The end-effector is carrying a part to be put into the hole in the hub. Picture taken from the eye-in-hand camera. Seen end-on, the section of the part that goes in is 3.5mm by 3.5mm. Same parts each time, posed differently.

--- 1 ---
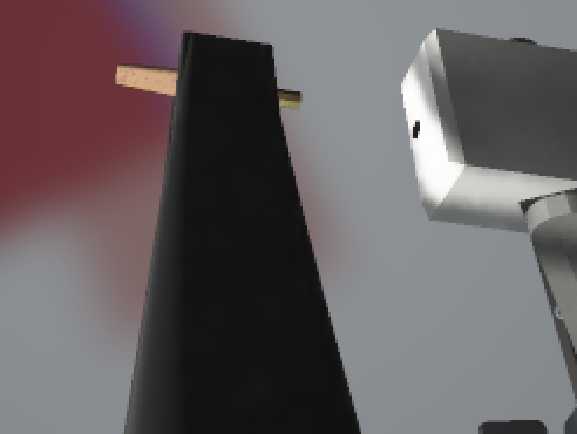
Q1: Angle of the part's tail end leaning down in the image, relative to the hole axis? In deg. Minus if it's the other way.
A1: 0
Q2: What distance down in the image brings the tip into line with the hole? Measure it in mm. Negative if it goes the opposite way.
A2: 2.4
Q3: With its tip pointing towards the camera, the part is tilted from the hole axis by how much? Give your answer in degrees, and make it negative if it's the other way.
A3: 1
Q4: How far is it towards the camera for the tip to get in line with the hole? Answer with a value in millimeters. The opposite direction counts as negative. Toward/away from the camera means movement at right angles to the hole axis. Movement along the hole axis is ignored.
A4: 2.6
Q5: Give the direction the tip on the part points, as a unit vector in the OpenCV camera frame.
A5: [0.99, 0.15, 0.08]

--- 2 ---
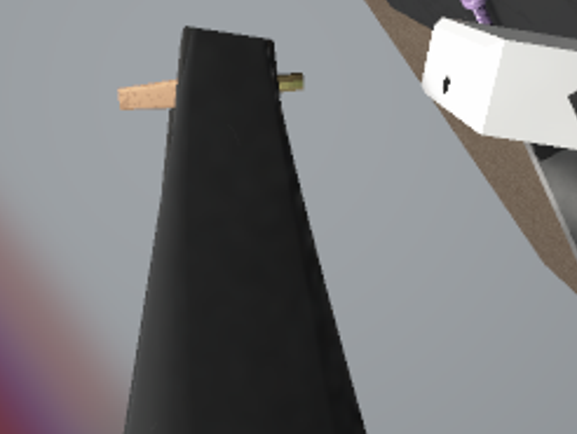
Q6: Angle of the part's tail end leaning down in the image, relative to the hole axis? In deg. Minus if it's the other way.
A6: 15
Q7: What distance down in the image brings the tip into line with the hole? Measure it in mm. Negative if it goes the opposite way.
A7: -4.0
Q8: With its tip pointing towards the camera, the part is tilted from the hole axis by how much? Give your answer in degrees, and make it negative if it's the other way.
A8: 1
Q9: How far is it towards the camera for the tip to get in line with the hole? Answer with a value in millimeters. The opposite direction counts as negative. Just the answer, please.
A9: 0.7
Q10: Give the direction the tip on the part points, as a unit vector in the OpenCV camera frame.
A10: [0.99, -0.10, 0.02]

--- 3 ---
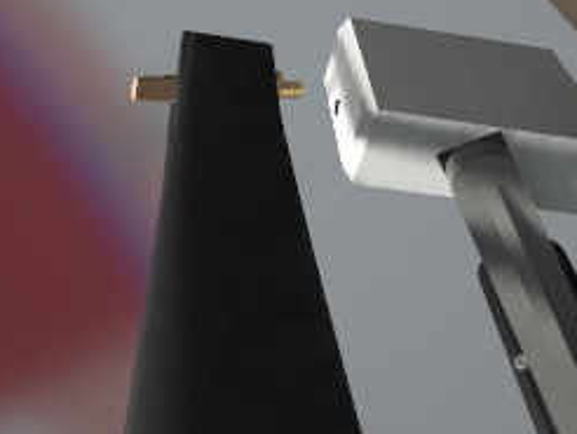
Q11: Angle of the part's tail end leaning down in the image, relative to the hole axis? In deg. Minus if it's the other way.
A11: 7
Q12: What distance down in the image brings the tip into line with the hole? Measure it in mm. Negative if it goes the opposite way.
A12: 2.5
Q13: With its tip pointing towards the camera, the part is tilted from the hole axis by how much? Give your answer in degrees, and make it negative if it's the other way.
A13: -22
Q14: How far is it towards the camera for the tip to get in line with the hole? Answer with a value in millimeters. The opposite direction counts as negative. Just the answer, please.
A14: 4.1
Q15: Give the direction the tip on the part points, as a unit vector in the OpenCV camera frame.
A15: [0.89, 0.00, 0.46]

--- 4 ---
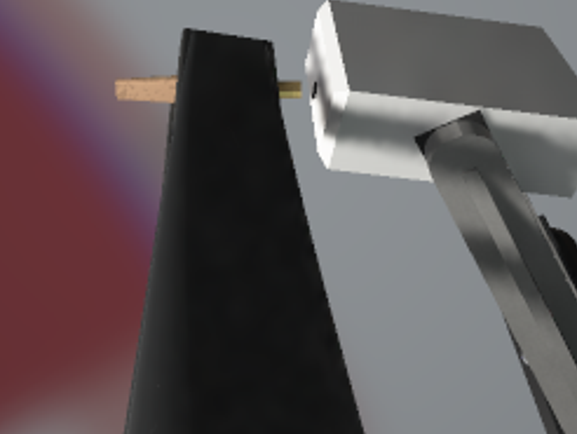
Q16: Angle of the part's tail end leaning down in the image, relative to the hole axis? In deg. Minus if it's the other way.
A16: 7
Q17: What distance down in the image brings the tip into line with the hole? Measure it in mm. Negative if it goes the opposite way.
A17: -0.1
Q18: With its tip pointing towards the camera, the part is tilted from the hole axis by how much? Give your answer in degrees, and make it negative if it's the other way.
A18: 5
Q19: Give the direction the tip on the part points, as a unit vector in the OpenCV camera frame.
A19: [1.00, 0.00, -0.03]
